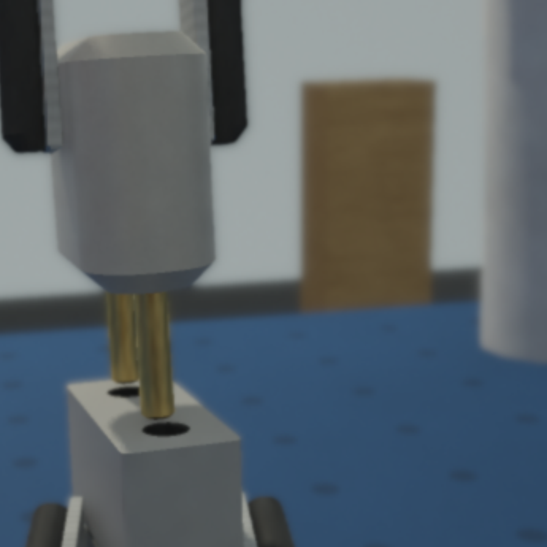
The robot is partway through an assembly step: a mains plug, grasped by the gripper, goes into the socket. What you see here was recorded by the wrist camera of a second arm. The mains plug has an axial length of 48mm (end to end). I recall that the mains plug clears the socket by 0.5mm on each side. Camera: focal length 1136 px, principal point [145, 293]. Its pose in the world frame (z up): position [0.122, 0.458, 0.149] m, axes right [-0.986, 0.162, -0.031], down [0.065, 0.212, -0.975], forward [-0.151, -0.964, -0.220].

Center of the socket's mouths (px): [146, 409]
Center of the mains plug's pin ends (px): [141, 397]
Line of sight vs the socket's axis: 73.7 degrees
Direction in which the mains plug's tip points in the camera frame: [0.06, 0.98, 0.18]
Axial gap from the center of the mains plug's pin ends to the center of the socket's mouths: 1.1 mm
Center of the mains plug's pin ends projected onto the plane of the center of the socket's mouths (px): [141, 405]
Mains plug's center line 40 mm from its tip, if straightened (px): [129, 97]
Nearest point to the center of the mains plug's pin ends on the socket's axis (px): [145, 401]
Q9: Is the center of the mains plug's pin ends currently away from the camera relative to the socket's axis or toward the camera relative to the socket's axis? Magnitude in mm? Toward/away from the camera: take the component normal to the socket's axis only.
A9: Away, 2.1 mm
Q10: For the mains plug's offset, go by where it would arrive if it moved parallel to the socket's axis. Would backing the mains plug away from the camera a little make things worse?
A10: Yes
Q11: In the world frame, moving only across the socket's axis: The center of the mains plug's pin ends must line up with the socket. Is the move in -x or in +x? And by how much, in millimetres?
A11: -x, 0.3 mm
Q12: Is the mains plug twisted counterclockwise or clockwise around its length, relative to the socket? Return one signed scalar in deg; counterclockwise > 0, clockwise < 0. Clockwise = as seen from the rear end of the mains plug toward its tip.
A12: -1.9
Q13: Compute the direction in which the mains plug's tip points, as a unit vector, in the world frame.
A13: [-0.02, 0.05, -1.00]
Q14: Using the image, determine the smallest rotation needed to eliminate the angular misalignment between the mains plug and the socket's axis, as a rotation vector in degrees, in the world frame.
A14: [0, -1, 0]
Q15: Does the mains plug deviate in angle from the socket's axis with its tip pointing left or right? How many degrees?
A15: Right, 1.5 degrees
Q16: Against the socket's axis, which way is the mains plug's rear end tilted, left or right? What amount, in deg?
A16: Left, 1.5 degrees
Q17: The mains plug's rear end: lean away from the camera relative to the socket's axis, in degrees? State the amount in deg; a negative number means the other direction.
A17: 0.2
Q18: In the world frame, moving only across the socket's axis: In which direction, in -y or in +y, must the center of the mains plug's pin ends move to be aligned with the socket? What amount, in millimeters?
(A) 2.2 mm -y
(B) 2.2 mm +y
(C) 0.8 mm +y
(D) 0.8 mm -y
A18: B
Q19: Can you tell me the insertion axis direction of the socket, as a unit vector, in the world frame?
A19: [0.00, 0.04, -1.00]
